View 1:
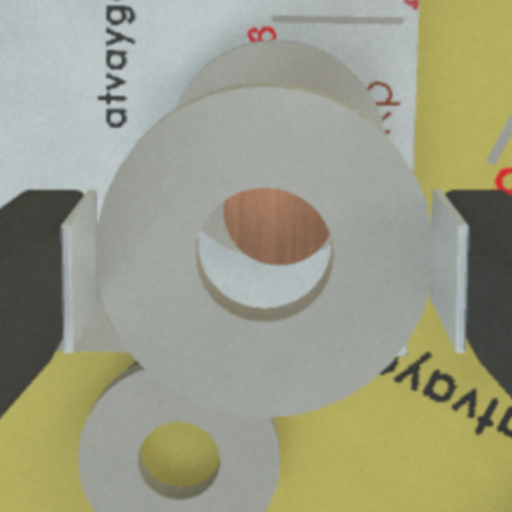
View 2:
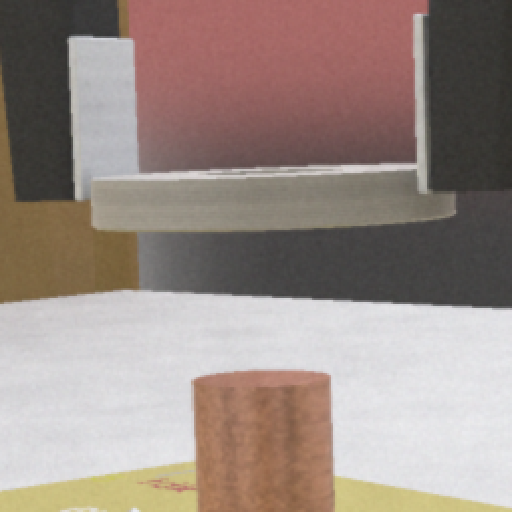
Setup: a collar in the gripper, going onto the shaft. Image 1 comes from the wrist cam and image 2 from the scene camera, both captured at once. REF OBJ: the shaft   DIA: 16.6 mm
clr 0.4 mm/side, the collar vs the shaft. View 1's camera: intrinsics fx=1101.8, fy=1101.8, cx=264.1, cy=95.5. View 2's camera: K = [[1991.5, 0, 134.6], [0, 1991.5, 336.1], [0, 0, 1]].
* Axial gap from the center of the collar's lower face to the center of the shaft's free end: 18.8 mm
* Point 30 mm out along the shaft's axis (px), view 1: (282, 267)
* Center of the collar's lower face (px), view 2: (272, 220)
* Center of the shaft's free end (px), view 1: (279, 211)
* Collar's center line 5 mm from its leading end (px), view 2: (271, 178)
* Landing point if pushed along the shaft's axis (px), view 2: (277, 378)
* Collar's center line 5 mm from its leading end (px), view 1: (264, 253)
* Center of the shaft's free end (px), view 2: (261, 378)
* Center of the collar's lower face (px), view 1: (264, 243)
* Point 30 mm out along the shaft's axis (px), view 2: (252, 126)
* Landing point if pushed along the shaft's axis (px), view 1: (264, 210)
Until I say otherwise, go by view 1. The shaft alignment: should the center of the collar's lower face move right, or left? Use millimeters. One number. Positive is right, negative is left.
2.2
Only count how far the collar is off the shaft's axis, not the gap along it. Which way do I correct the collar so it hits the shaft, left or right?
right
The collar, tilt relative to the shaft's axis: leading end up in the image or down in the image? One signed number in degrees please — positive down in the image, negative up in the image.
0
